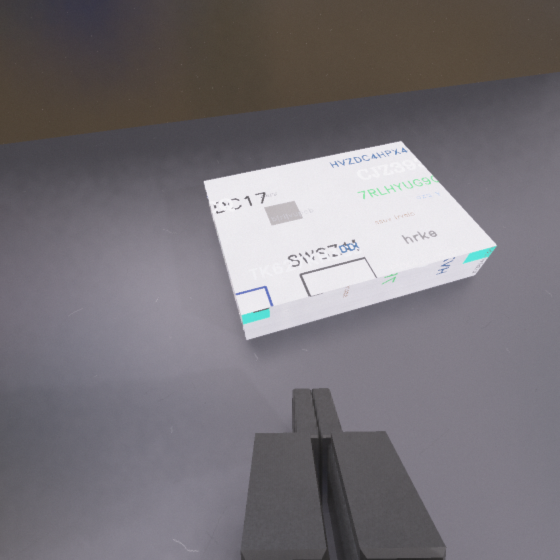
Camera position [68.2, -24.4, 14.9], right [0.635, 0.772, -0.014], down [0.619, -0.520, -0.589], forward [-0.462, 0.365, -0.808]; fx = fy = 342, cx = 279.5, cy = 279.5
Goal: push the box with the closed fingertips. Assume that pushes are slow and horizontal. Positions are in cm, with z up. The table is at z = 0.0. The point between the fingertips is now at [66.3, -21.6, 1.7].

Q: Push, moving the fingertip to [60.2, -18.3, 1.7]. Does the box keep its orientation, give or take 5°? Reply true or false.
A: false
